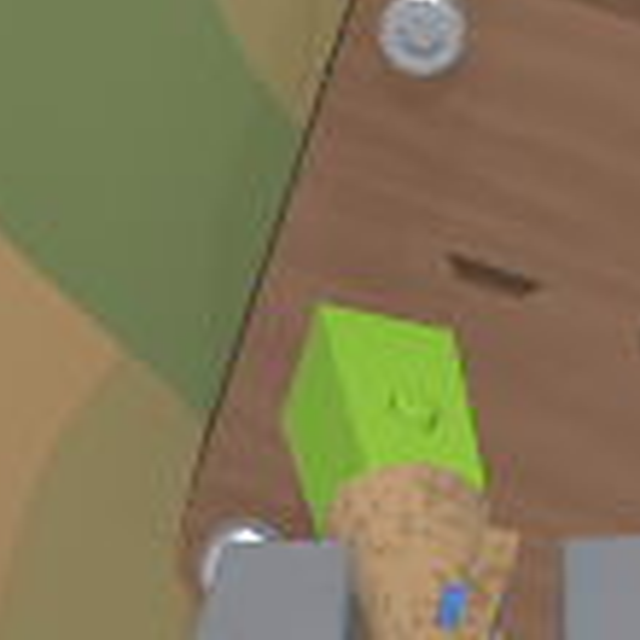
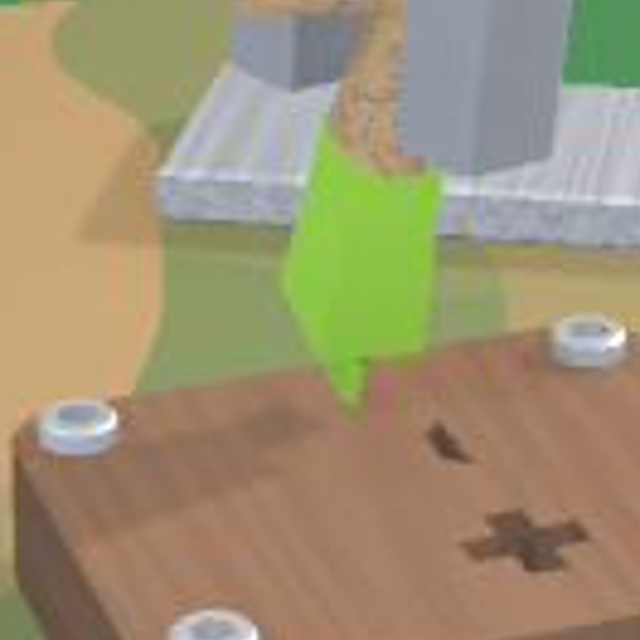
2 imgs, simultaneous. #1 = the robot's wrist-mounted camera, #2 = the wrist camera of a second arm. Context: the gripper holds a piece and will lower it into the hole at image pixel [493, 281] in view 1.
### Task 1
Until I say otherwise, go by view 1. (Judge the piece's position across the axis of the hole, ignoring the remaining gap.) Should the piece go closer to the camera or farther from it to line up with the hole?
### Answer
Closer

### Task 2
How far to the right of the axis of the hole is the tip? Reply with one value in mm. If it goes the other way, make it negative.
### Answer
-10.4

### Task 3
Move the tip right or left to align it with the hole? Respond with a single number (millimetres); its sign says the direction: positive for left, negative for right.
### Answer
-10.4

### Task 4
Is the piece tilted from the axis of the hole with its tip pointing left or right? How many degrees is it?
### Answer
Left, 14 degrees

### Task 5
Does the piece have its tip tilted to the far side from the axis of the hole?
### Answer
Yes

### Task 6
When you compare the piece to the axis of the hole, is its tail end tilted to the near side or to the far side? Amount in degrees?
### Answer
Near side, 2 degrees

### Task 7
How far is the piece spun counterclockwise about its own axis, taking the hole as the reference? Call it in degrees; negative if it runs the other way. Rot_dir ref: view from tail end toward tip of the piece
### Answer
0
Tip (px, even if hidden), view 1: (352, 326)
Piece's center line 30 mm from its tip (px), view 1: (425, 588)
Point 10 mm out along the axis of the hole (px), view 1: (490, 358)
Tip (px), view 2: (337, 384)
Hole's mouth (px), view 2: (444, 443)
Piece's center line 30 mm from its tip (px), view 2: (395, 73)
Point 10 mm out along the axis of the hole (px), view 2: (444, 328)
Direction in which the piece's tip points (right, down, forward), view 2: [-0.16, 0.88, 0.44]
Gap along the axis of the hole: 1.8 mm
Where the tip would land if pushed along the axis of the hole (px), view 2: (337, 404)
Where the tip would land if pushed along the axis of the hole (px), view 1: (355, 312)

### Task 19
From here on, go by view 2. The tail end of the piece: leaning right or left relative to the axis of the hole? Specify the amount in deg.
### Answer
Right, 9 degrees
